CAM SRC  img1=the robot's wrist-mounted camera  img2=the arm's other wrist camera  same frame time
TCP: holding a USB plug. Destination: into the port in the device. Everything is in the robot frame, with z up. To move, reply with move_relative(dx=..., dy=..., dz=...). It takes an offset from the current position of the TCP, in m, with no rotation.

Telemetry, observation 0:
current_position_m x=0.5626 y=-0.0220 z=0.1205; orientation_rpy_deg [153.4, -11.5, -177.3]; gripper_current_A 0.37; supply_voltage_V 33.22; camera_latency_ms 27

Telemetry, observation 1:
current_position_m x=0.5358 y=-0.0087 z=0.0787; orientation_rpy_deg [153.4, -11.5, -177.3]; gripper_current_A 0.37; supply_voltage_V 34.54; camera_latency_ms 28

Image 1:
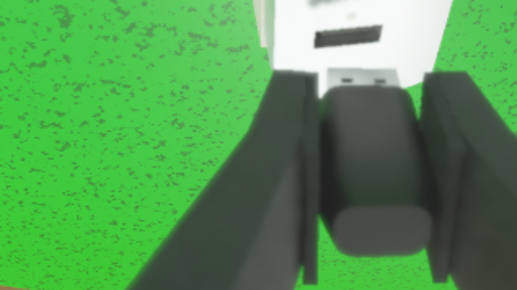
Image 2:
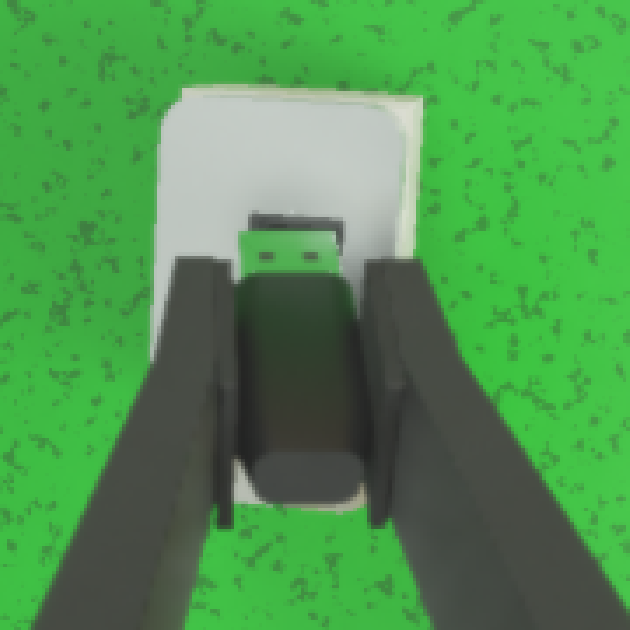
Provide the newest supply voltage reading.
34.54 V
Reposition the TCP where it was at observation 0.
move_relative(dx=0.0268, dy=-0.0133, dz=0.0418)
